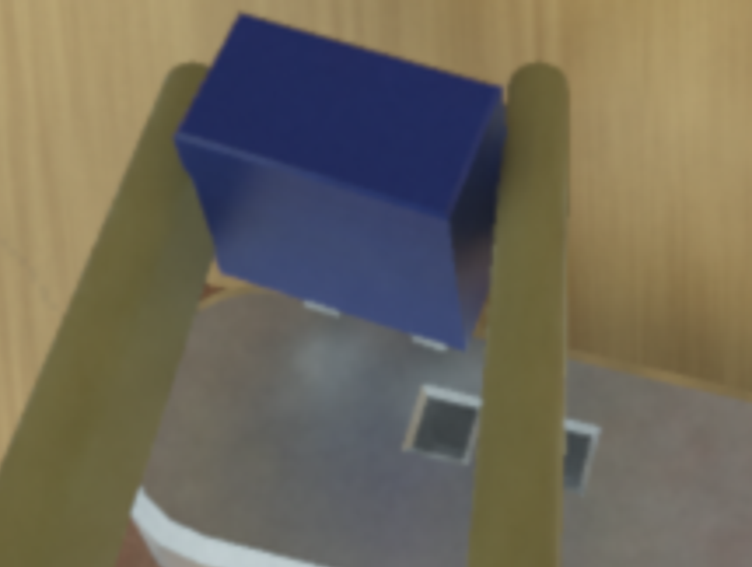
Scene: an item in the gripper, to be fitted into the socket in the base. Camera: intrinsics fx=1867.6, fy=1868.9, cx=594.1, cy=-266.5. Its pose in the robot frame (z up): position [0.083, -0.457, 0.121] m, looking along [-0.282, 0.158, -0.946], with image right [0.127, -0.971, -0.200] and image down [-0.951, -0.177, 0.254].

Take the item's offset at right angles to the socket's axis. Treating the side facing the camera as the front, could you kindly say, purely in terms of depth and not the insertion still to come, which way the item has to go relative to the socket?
Toward the front
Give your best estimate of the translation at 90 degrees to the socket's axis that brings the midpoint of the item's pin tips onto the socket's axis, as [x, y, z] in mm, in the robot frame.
[-3.0, -10.1, 4.7]
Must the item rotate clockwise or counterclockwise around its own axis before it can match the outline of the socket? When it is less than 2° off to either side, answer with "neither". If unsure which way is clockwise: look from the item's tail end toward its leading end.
Counterclockwise
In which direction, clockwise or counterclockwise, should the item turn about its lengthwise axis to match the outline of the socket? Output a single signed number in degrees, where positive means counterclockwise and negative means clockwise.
+4
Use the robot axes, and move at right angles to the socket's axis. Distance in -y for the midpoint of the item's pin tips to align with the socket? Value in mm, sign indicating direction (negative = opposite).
+10.1
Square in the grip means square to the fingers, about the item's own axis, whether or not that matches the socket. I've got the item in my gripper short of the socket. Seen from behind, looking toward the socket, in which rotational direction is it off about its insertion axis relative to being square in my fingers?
Clockwise
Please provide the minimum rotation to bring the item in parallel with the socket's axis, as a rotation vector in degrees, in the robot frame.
[0, 0, 0]
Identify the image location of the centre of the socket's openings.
x=501, y=438
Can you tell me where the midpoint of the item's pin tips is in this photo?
x=381, y=312
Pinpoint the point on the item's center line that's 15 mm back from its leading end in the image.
x=360, y=211
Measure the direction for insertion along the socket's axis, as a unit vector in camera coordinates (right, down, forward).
[0.00, 0.66, 0.75]
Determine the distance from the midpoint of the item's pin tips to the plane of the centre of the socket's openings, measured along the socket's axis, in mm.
2.5 mm
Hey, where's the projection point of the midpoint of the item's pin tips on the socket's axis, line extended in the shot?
x=500, y=424
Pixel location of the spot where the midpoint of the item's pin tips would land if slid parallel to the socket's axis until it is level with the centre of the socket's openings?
x=384, y=327
